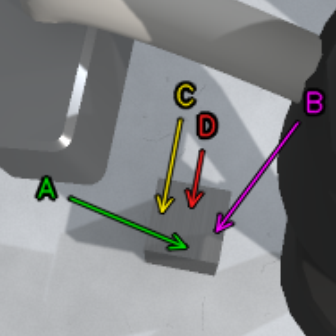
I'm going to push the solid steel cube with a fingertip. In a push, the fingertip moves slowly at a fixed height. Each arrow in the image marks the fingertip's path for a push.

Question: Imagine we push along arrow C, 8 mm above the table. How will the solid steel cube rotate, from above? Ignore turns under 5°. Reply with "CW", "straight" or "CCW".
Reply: CCW
